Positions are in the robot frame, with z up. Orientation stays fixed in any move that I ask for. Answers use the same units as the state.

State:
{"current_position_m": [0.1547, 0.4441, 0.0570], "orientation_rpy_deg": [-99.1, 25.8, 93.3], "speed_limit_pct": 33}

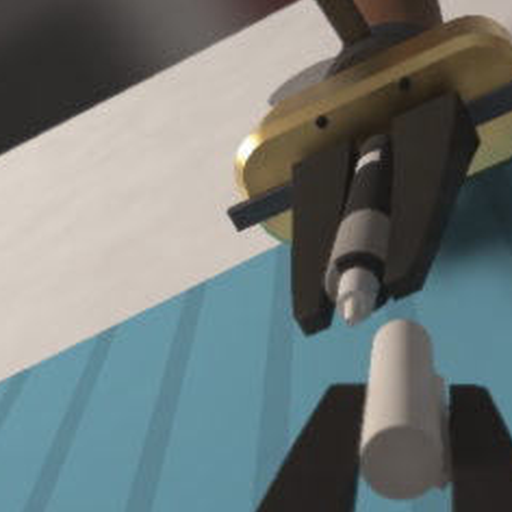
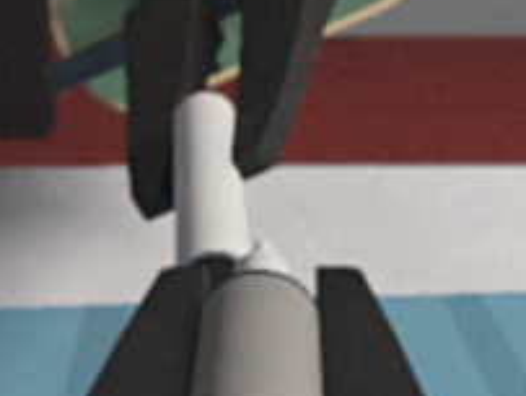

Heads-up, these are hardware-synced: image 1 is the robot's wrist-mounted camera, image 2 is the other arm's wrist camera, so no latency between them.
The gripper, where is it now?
[0.1547, 0.4441, 0.0570]
